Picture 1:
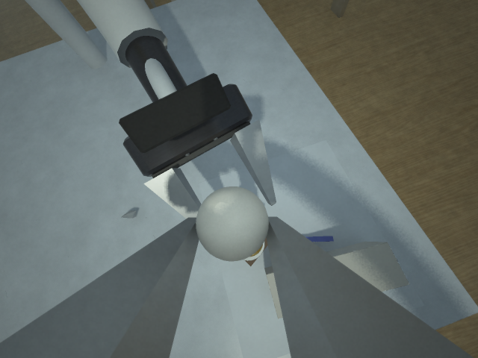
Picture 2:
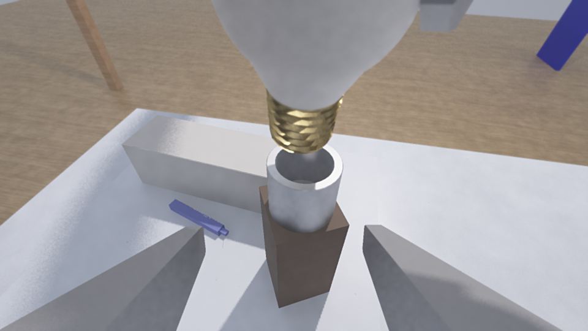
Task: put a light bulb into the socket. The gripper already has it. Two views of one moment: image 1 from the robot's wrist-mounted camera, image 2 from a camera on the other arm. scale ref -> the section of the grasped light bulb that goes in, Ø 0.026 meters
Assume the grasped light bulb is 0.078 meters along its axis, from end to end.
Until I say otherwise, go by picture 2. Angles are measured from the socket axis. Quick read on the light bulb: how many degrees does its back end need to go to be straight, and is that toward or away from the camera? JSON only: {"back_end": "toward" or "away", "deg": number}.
{"back_end": "away", "deg": 17}
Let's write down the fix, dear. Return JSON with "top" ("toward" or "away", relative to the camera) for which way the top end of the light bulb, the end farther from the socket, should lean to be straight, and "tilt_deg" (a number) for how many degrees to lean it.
{"top": "away", "tilt_deg": 17}
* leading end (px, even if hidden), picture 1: (249, 242)
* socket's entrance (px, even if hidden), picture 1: (247, 242)
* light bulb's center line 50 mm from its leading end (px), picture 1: (234, 224)
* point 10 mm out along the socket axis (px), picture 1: (247, 242)
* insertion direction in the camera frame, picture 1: [0.10, 0.33, 0.94]
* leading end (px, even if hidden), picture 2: (301, 128)
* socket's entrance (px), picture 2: (304, 161)
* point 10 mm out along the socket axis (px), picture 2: (306, 144)
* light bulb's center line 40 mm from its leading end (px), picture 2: (309, 38)
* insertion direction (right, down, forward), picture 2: [-0.03, 0.72, 0.69]
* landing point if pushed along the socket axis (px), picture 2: (299, 160)
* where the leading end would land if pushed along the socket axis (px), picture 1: (250, 241)
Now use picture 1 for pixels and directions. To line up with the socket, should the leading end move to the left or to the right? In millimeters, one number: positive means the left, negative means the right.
+3
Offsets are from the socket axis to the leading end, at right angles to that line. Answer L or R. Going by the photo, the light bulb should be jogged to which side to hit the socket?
L
